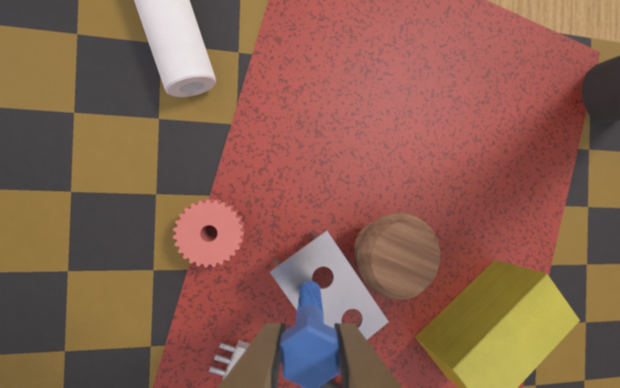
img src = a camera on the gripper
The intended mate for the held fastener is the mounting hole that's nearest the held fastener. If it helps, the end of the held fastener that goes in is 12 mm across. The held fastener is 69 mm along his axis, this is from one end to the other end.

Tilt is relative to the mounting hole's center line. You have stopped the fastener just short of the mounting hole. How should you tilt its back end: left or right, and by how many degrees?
Right, 11°
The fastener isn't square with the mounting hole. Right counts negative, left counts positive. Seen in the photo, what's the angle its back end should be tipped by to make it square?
-11°
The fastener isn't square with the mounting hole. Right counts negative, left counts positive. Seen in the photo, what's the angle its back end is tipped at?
11°
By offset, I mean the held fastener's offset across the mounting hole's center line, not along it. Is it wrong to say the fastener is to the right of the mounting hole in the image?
Yes
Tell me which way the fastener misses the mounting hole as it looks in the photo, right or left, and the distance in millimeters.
Left, 8 millimeters
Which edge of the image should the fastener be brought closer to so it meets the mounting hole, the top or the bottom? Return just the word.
top
